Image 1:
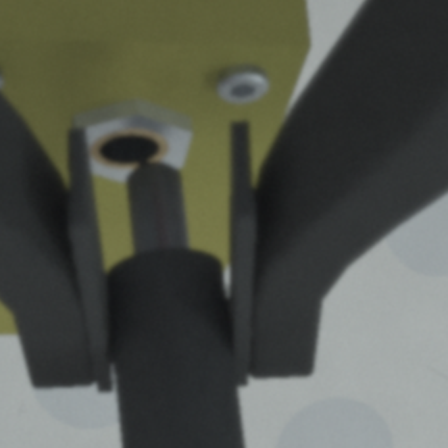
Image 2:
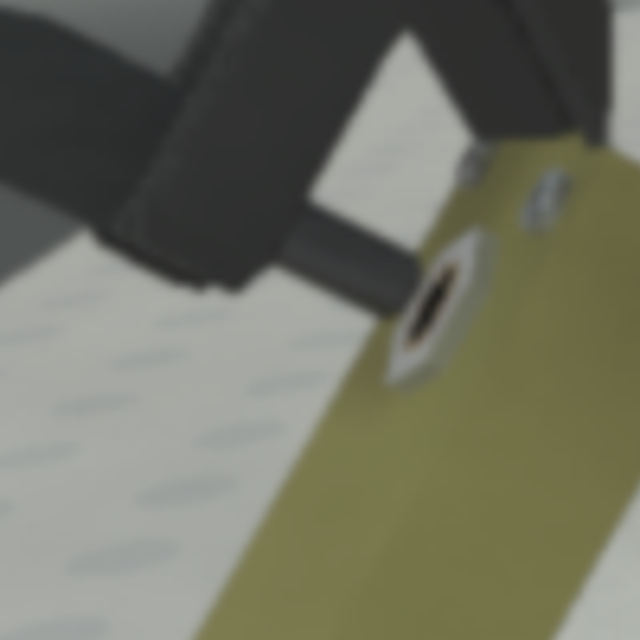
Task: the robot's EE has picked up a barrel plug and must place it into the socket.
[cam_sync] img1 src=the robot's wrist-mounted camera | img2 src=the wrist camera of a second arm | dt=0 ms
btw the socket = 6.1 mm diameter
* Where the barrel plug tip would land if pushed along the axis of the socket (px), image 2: (439, 307)
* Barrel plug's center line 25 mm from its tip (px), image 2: (83, 129)
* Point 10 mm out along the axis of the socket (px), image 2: (308, 240)
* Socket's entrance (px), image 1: (129, 149)
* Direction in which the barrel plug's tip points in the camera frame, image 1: [-0.10, -0.94, 0.33]

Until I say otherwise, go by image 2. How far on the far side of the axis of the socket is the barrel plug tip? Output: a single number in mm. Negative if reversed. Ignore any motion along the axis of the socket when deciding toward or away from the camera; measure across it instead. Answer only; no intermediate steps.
-2.1

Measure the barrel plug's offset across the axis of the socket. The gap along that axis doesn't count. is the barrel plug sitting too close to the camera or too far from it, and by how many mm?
too close to the camera, 2.1 mm
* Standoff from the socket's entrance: 2.4 mm
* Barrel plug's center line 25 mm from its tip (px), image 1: (179, 411)
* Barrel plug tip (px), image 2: (410, 292)

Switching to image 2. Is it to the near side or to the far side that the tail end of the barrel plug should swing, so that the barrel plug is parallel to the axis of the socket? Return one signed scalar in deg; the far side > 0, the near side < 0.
+2

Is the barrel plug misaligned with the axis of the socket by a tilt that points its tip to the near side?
No
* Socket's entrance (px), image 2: (432, 305)
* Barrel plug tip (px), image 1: (152, 170)

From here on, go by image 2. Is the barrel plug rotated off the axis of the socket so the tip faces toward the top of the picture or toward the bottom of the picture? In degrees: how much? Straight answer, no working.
Up, 1 deg
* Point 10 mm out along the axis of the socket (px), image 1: (135, 241)
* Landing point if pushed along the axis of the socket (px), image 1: (151, 148)
